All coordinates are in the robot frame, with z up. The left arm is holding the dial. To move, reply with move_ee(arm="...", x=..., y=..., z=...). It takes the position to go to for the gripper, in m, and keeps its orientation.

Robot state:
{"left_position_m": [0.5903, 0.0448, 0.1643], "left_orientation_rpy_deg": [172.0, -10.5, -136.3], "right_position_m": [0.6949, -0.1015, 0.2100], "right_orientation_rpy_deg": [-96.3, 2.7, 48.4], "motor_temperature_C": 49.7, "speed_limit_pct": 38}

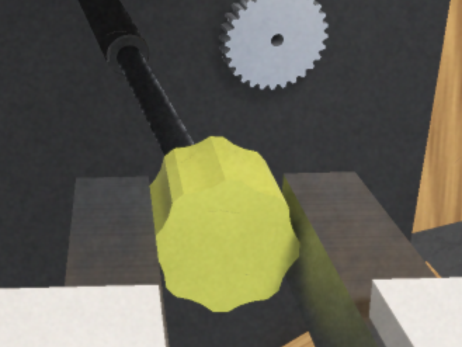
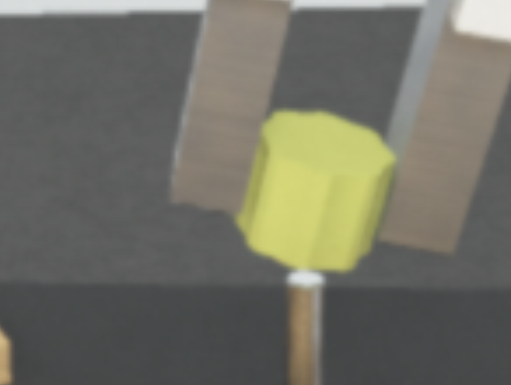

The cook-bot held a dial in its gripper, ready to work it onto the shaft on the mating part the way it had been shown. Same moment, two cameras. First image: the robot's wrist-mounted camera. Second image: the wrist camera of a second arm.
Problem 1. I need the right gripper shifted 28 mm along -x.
move_ee(arm="right", x=0.6669, y=-0.1015, z=0.2100)
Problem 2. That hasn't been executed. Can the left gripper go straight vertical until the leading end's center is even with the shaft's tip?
move_ee(arm="left", x=0.5903, y=0.0448, z=0.1551)
